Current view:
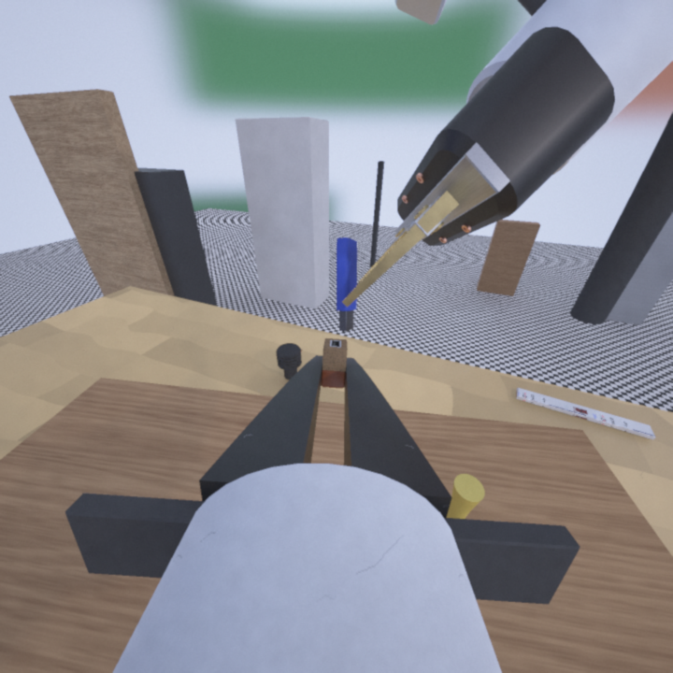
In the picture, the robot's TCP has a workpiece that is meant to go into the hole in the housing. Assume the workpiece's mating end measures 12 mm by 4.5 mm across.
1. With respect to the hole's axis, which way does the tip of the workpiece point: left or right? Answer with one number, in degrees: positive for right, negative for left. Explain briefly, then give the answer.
Tip at (346, 329)
50 mm back along its center line: (347, 244)
If it were straight, that would be at (353, 243)
The difference has a component of 6.0 px left
At about 1.75 px/mm, that's 6.0 / 1.75 = 3.4 mm
Its back end leans asin(3.4 / 50) = 4° that way, so its tip points right
So: 4
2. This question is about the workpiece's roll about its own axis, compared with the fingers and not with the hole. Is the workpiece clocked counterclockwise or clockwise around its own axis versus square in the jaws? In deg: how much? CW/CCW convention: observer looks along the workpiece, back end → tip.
Clockwise, 25 deg
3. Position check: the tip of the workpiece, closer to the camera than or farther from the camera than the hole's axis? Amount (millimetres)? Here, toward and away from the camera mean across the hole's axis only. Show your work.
Tip at (346, 329), hole at (335, 343)
Gap along the axis ≈ 6.8 mm
Pushed straight in, it lands at (345, 340)
Its miss has a component of 3.5 px farther from the camera
Scale that way ≈ 0.45 px/mm
Offset = 3.5 / 0.45 = 7.8 mm
So: Farther, 7.8 mm
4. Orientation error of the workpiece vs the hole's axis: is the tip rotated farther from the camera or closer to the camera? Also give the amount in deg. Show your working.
If it were straight, the workpiece would be seen about 77° from end-on
It's seen about 82° from end-on
Its back end leans 82 - 77 = 5° farther from the camera, so its tip points closer to the camera
So: Closer, 5 deg
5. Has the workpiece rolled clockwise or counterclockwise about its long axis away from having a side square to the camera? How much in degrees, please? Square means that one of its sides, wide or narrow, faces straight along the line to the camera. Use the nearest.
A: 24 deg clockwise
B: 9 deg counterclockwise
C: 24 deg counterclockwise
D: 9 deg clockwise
A
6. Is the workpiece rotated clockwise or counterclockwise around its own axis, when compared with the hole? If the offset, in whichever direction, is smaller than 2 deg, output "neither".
Clockwise
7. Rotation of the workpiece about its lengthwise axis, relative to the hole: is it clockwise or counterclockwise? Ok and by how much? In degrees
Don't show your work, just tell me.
Clockwise, 25 deg
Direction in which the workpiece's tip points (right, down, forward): [0.00, 0.99, 0.16]
